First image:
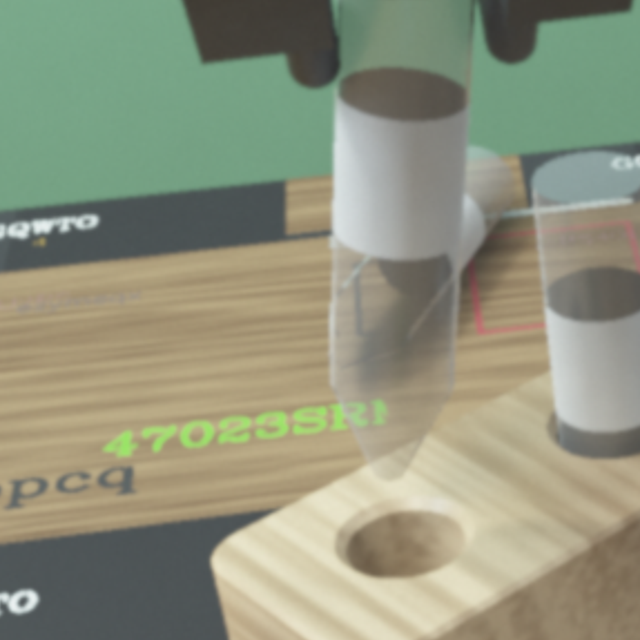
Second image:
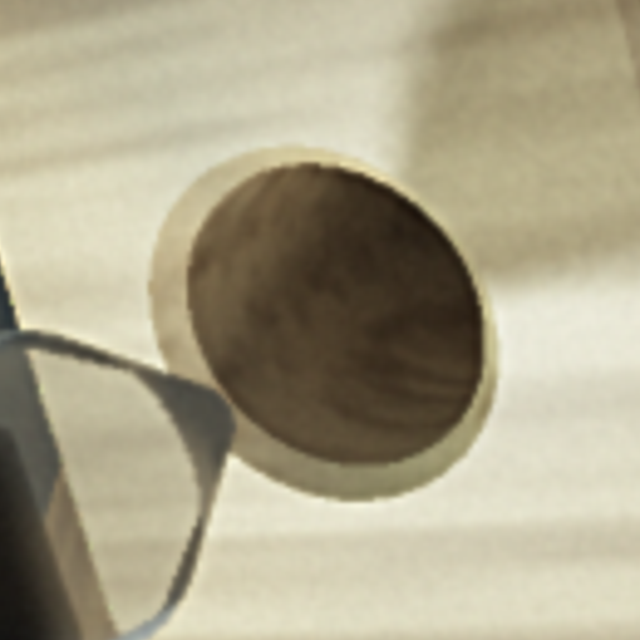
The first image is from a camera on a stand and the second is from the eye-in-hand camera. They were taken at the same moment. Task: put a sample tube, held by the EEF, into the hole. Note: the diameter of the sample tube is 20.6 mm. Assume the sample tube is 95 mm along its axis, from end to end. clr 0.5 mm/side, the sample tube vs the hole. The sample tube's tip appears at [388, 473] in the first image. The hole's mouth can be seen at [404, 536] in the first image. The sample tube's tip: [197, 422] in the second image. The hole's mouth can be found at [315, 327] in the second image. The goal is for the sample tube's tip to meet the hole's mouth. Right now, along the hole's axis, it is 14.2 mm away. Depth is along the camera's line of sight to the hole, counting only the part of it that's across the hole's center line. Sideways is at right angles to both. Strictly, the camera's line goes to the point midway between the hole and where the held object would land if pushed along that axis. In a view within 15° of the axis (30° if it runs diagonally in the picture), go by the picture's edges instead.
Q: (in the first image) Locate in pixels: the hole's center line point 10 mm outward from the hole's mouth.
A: [397, 491]
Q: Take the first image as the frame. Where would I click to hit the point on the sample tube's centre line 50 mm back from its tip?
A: [398, 216]
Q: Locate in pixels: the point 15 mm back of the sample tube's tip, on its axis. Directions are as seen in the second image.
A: [73, 483]
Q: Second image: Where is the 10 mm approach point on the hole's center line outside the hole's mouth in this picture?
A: [234, 384]
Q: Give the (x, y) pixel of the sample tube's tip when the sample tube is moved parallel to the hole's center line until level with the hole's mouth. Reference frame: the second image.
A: [315, 340]
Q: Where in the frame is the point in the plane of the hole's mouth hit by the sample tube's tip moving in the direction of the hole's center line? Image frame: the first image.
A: [399, 537]
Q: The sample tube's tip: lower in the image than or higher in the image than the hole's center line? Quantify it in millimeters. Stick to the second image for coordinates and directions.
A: Lower, 0.7 mm
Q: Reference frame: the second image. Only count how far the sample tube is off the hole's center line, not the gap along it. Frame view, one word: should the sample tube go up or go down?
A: up
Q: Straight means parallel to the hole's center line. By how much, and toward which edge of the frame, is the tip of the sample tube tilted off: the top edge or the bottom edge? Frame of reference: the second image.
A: 5° toward the bottom edge
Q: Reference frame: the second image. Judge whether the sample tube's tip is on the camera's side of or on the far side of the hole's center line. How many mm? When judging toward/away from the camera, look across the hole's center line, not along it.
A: Far side, 0.7 mm
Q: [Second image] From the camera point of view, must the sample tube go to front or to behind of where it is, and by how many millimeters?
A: To front, 0.7 mm
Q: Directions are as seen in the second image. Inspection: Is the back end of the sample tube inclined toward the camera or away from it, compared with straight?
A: The back end is inclined 8° toward the camera.
